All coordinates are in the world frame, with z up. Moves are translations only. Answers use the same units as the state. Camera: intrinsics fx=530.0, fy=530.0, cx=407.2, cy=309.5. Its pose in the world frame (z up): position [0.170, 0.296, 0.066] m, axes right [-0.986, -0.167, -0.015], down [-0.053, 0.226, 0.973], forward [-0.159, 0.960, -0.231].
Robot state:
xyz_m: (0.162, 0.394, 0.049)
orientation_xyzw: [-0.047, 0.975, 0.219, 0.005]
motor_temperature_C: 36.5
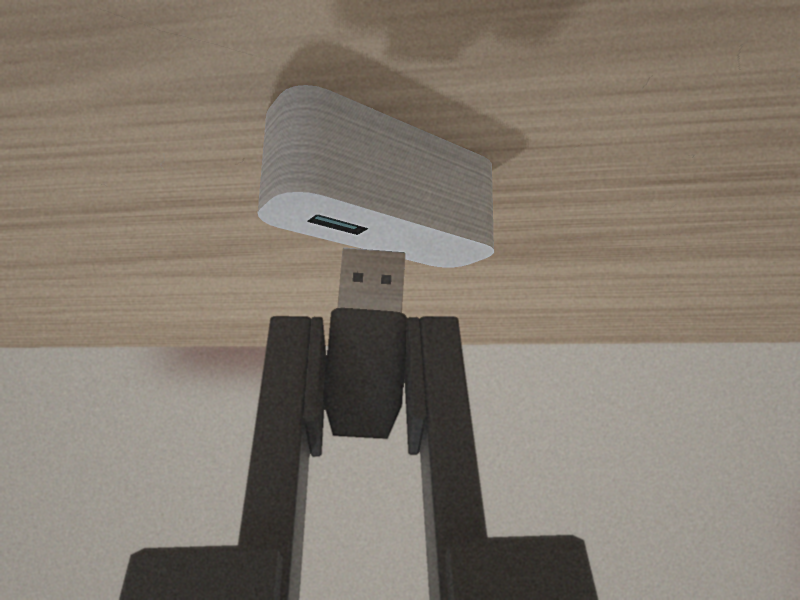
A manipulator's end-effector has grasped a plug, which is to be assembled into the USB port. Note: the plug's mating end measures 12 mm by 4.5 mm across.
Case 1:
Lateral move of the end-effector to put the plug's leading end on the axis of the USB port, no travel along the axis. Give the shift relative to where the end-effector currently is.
(0.007, 0.010, 0.000)
